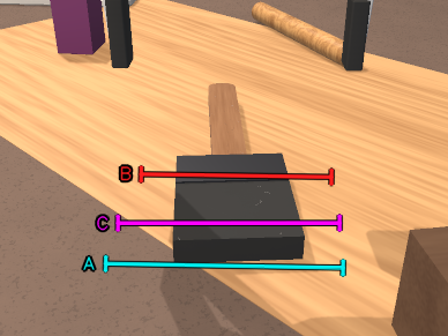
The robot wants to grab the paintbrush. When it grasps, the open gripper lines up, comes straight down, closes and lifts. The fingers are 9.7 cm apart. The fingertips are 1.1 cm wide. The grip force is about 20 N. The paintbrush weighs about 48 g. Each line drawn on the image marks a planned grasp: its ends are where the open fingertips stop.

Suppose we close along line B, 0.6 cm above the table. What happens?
It's held firmly, and lifts cleanly.
